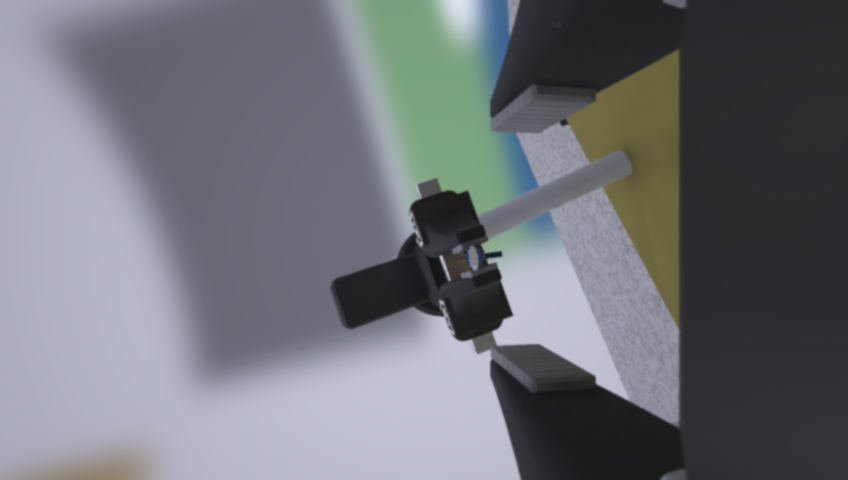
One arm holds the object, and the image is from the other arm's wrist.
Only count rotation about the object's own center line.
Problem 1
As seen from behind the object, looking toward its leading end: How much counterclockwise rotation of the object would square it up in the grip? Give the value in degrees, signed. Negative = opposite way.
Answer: -12
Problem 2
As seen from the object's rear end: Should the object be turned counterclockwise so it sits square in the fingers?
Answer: no
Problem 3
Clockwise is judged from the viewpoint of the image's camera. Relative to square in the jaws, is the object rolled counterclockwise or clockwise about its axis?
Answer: clockwise
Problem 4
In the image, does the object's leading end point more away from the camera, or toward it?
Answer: toward
